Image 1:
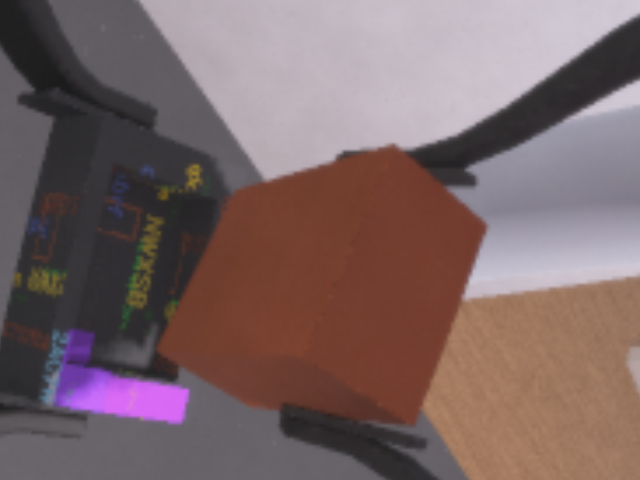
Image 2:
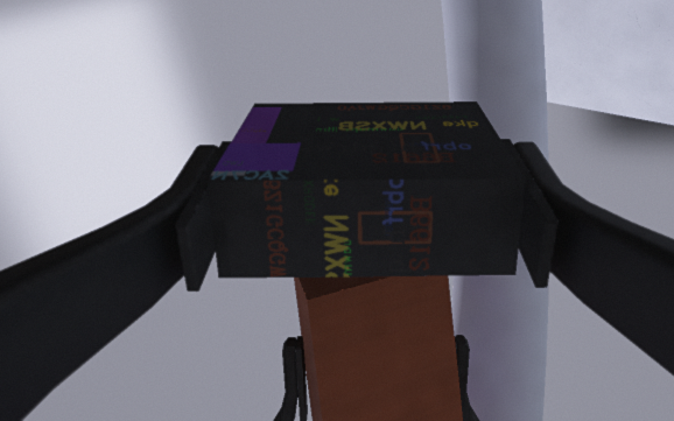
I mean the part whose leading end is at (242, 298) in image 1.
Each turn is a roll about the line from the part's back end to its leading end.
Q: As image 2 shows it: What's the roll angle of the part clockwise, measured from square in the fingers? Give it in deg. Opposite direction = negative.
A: -18

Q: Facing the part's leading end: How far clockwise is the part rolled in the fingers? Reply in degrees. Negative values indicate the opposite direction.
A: -18

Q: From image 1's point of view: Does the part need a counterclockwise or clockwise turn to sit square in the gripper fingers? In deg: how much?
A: Counterclockwise, 18°

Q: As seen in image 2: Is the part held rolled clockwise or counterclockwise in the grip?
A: Counterclockwise
